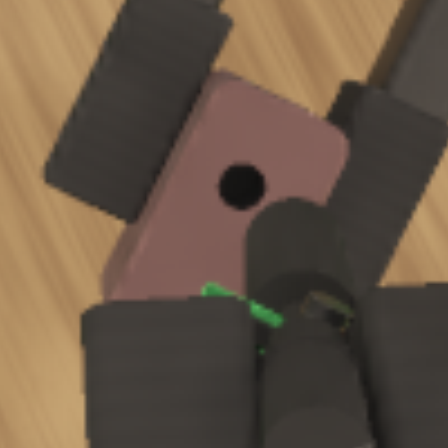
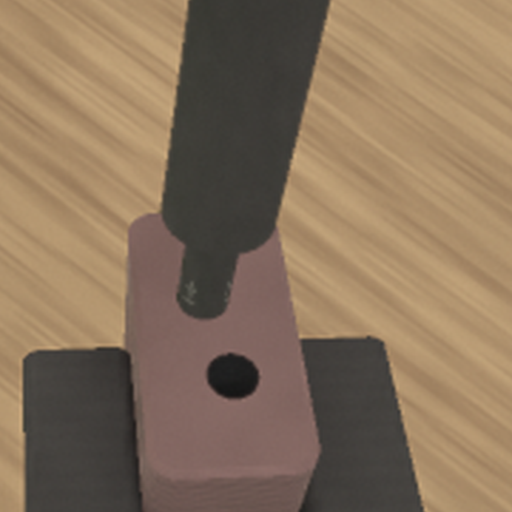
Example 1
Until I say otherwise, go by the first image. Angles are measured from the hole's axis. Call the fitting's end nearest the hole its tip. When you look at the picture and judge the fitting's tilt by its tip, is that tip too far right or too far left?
The tip is too far right.
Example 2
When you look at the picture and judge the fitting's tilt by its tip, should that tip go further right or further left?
The tip should go further left.
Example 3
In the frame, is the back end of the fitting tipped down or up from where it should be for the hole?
down
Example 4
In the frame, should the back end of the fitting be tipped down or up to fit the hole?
up
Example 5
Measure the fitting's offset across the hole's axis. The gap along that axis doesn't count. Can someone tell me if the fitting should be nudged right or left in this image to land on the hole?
It should be nudged left.
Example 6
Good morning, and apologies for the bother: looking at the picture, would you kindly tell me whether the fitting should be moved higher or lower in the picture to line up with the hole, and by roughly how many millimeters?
Higher, by 1.6 mm
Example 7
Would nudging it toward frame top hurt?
No
